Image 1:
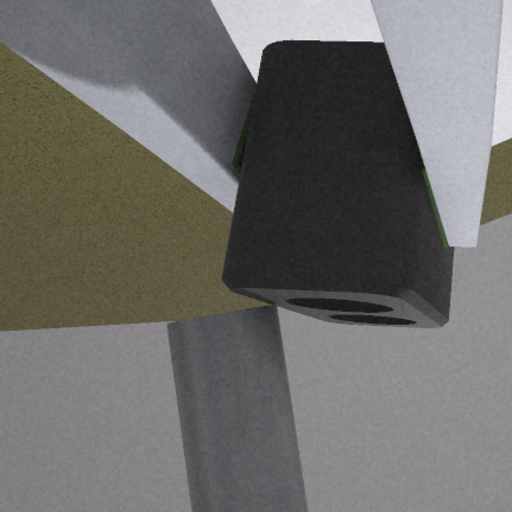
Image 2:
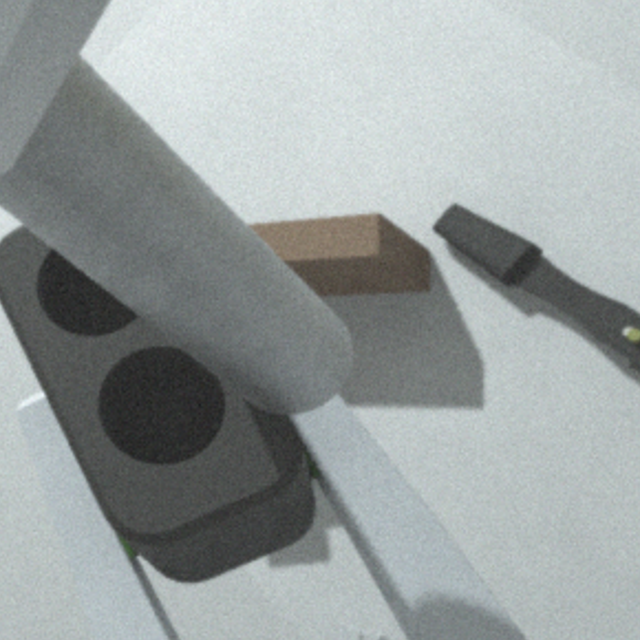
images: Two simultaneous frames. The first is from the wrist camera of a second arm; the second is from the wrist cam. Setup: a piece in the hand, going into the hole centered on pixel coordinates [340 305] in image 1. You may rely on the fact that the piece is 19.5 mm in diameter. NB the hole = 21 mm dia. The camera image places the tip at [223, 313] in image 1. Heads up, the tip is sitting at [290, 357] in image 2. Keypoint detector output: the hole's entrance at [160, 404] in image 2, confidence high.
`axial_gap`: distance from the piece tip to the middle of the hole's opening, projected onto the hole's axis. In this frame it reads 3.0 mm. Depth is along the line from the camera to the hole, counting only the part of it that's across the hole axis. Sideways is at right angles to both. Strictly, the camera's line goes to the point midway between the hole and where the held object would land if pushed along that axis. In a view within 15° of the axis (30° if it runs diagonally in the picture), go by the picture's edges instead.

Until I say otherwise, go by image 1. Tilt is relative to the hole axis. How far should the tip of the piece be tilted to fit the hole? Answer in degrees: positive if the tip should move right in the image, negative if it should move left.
+16°
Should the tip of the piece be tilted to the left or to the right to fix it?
The tip should be tilted to the right.
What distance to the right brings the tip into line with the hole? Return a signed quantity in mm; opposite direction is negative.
21
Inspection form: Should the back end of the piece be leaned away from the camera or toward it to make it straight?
The back end should be leaned 4° toward the camera.
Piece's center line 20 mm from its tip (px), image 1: [238, 416]
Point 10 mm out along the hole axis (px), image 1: [334, 356]
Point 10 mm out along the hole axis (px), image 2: [150, 388]
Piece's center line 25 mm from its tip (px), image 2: [228, 302]
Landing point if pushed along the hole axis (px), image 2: [291, 363]
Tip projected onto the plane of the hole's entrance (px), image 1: [226, 298]
